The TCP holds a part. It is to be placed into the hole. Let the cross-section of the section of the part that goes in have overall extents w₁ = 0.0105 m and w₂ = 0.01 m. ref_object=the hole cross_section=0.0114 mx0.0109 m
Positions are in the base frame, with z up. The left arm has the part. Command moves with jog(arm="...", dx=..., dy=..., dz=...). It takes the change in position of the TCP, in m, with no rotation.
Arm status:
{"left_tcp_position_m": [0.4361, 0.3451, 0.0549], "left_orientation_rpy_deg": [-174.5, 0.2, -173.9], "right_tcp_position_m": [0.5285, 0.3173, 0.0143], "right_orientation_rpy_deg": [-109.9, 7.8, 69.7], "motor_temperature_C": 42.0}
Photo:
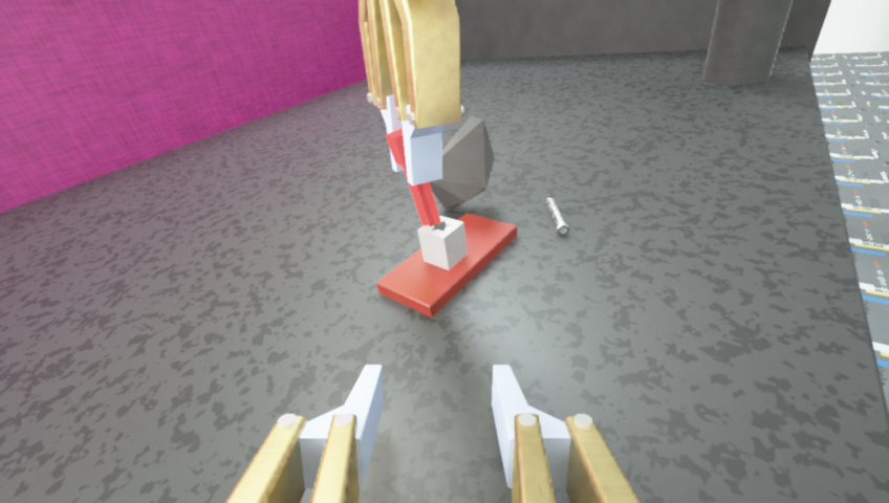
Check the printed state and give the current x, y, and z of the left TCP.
[0.4361, 0.3451, 0.0549]
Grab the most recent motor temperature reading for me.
42.0 C
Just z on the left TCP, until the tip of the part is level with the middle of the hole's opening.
jog(arm="left", dx=0.0000, dy=0.0000, dz=-0.0011)
